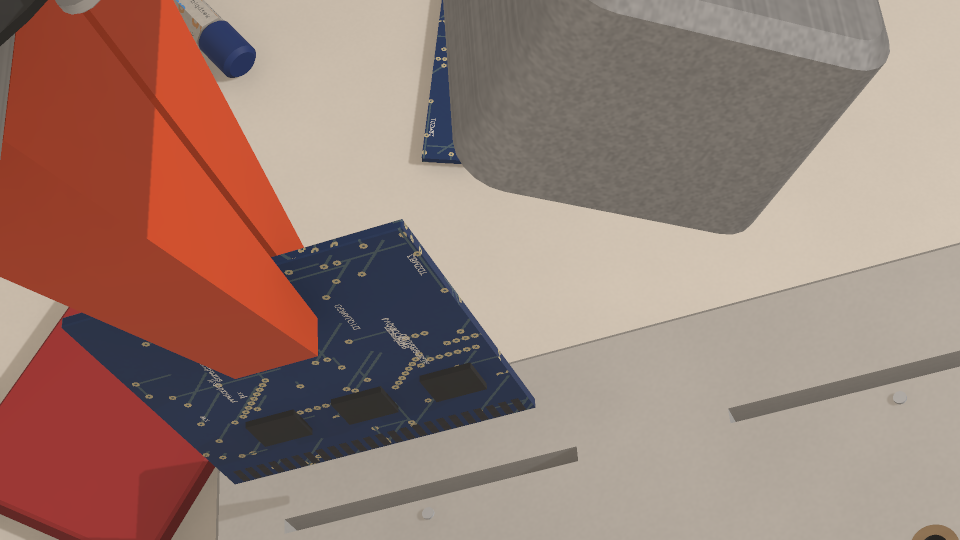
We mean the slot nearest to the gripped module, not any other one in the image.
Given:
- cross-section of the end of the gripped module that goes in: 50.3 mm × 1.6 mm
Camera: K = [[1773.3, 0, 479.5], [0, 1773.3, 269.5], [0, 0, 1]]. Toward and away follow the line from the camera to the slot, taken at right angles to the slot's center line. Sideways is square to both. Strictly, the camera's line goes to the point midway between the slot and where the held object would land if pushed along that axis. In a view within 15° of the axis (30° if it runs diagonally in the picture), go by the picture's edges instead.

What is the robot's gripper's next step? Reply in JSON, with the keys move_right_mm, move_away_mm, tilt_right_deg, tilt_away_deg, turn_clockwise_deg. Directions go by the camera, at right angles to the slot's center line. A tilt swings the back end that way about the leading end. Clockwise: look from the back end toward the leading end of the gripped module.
{"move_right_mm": 0.1, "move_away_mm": 0.3, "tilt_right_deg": 0, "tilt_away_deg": 0, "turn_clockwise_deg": 0}
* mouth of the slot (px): (427, 491)
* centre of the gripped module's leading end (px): (381, 443)
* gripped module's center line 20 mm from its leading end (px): (325, 381)
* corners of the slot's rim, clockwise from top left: (284, 519), (576, 446), (578, 461), (284, 533)
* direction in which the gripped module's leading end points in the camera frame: [0.37, 0.52, 0.77]
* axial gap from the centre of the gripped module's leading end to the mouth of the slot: 18.0 mm
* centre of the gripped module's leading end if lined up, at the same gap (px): (381, 441)
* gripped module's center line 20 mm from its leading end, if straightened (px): (324, 382)
